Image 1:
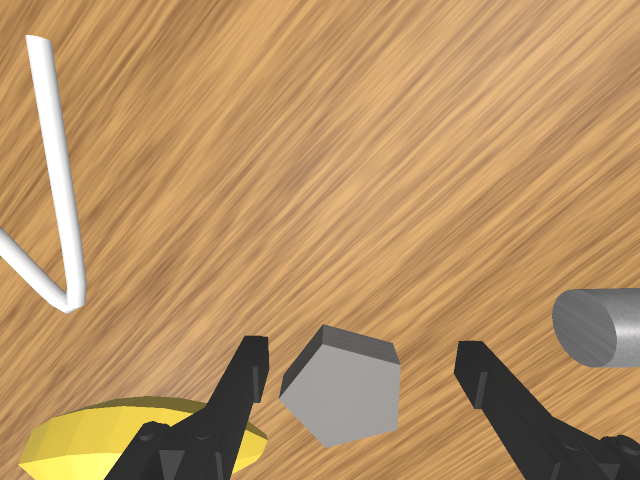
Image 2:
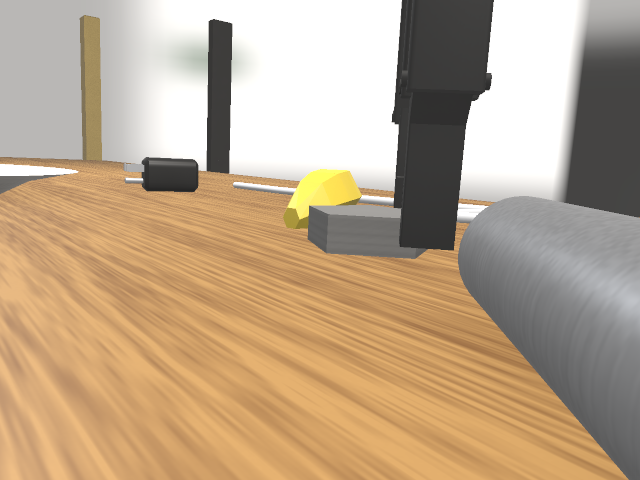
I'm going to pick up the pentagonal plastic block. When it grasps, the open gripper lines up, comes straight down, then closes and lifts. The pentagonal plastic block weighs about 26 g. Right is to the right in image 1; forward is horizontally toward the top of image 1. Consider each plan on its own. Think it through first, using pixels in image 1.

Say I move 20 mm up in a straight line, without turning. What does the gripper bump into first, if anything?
Path of the gripper's tip: (361, 354) to (368, 390)
Height above the table: 10 mm to 30 mm
Nothing is in the way.
Answer: Nothing

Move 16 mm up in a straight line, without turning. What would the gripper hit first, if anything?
Path of the gripper's tip: (361, 354) to (366, 381)
Height above the table: 10 mm to 25 mm
Nothing is in the way.
Answer: Nothing

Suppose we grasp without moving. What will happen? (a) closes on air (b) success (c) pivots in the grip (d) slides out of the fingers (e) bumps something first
Open fingertips: (269, 352) and (455, 357)
Their height above the table: 10 mm
Way in: clear.
The fingers overlap it by 5 mm from their tips.
Width at the pads: 42 mm
Once gripped, the pads press on it about 20° from head-on.
Weight: about 26 g
Center of mass: (343, 385), 18 mm horizontally from the middle of where it's gripped
The pads can hold that.
Answer: b

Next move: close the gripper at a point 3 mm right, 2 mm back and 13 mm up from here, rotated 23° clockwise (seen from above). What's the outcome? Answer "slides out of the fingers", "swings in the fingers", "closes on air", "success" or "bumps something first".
Open fingertips: (277, 343) and (461, 416)
Their height above the table: 23 mm
Way in: clear.
Between the pads: nothing. They close 8 mm short of it.
Answer: closes on air
